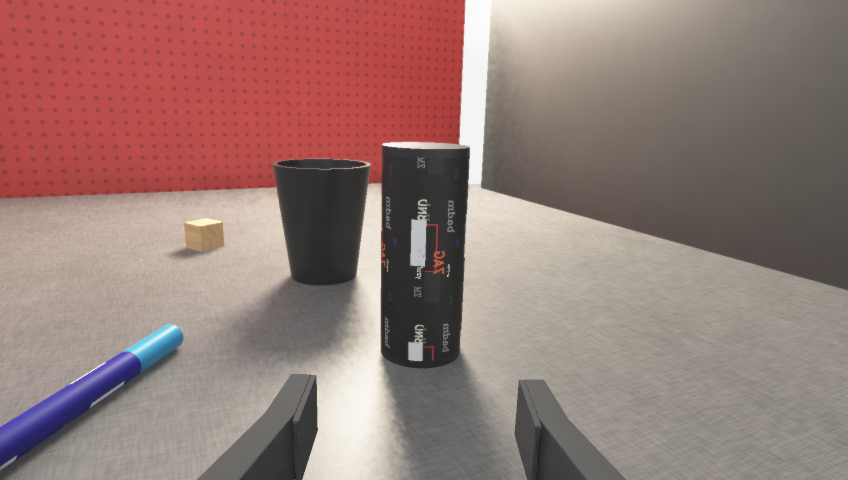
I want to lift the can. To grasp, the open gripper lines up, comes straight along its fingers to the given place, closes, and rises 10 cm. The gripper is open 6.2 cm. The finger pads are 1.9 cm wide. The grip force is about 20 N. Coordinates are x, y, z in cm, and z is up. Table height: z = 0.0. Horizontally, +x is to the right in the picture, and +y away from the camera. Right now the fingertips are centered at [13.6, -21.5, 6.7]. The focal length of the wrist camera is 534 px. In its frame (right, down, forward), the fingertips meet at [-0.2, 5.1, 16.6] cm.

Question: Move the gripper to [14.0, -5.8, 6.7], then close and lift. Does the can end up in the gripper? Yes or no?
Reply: No
